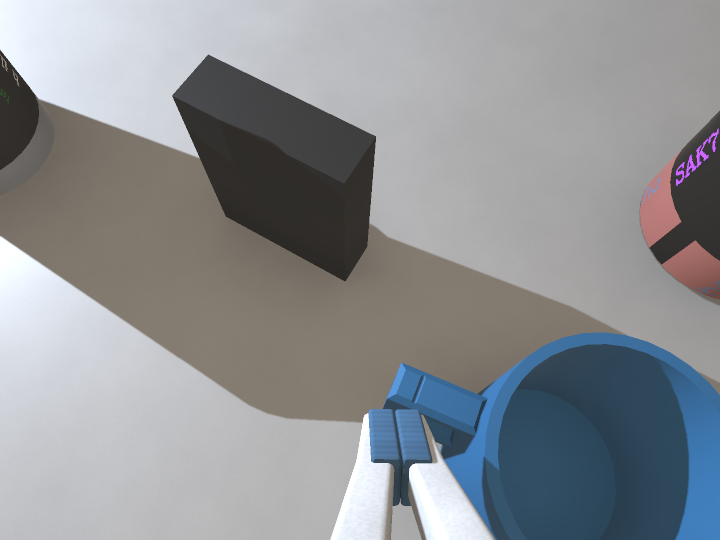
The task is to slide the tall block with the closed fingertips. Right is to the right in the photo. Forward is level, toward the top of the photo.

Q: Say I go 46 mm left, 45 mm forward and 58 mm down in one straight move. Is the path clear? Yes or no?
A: Yes
